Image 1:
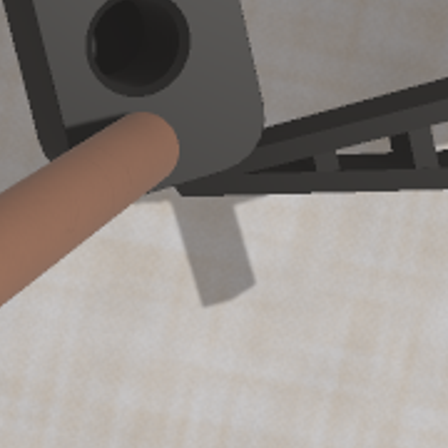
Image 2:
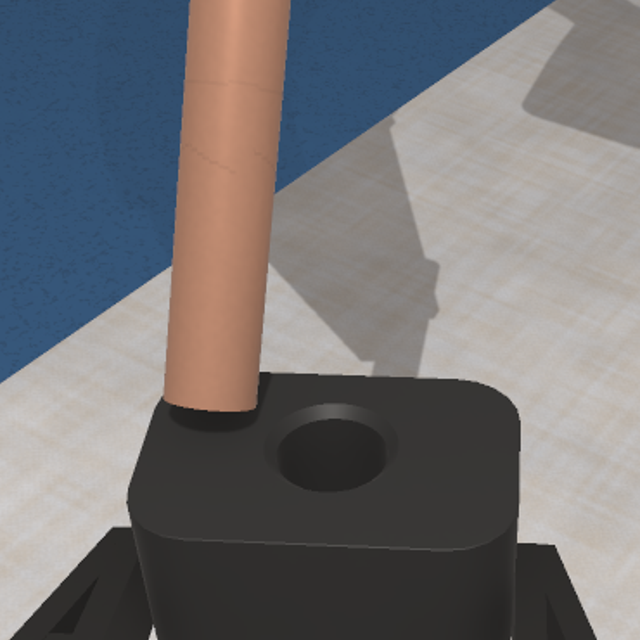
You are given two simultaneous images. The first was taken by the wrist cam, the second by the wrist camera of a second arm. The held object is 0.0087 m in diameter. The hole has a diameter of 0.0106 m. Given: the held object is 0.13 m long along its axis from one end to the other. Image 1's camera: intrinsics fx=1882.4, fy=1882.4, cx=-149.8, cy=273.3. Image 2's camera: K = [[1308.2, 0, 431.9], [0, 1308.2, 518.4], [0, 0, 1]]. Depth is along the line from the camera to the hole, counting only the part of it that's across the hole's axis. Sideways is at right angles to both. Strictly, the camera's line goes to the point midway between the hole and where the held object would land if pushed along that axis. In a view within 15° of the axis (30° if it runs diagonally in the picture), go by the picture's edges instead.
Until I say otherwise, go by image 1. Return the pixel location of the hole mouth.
(138, 43)
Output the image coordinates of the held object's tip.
(142, 148)
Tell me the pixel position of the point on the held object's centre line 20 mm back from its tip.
(95, 181)
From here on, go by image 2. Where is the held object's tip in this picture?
(209, 402)
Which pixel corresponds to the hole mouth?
(331, 446)
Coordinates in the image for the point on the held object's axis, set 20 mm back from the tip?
(226, 186)
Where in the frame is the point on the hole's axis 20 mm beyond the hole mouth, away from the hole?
(318, 264)
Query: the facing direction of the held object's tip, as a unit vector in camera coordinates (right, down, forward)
[-0.12, 0.96, 0.24]
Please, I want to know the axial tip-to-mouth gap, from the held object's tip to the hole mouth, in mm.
2
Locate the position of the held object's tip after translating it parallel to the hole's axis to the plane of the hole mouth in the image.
(212, 421)
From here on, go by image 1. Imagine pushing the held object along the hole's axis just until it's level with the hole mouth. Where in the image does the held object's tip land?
(137, 146)
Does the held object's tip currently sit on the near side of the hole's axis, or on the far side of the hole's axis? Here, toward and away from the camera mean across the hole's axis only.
far side
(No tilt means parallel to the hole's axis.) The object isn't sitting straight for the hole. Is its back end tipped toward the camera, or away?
Toward
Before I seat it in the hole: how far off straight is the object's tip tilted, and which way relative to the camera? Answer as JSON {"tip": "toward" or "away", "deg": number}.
{"tip": "away", "deg": 27}
